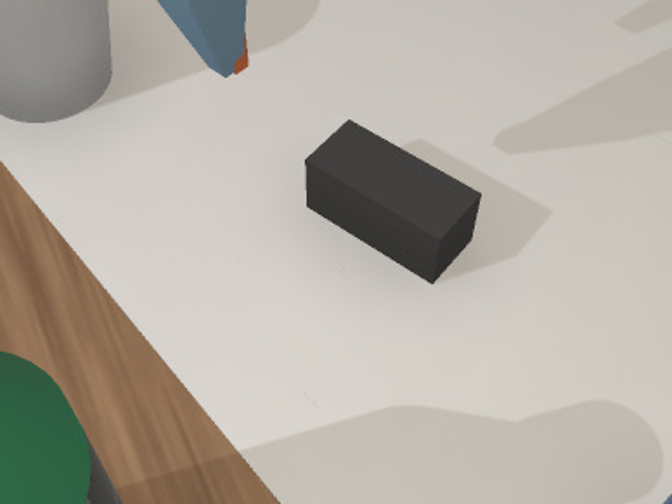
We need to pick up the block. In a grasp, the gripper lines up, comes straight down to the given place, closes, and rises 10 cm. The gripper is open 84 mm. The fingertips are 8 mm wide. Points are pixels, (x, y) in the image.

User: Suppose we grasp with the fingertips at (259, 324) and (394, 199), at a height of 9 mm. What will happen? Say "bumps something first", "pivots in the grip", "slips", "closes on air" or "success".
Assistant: bumps something first
